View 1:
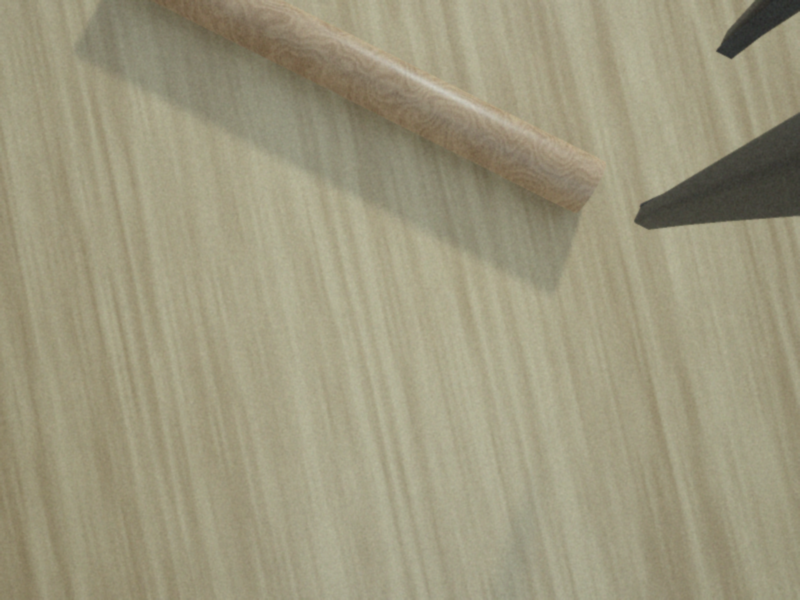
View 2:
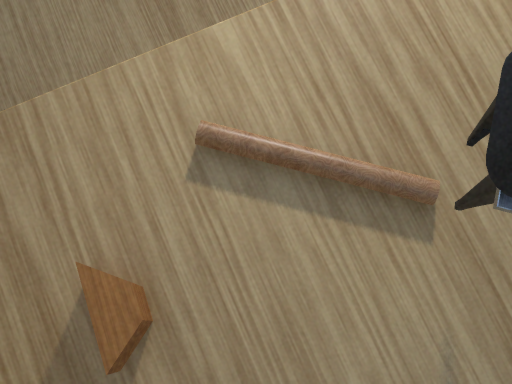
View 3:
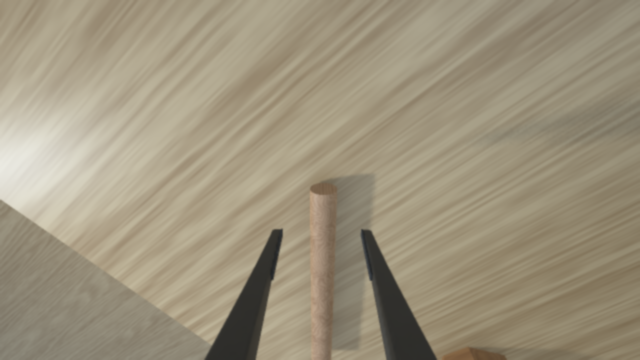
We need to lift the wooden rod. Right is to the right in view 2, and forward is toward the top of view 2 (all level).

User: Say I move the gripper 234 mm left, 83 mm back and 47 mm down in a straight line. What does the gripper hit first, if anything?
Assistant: The trapezoidal block
